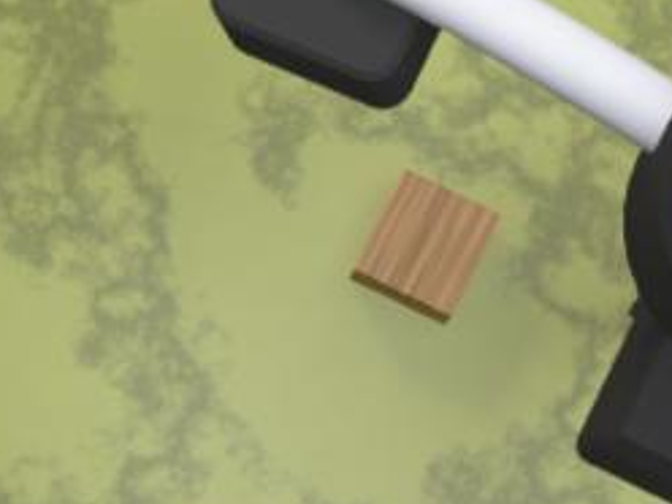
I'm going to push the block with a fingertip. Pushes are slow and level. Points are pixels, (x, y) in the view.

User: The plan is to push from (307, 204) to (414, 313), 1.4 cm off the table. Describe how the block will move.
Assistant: It slides, and turns counterclockwise by about 55° (seen from above).
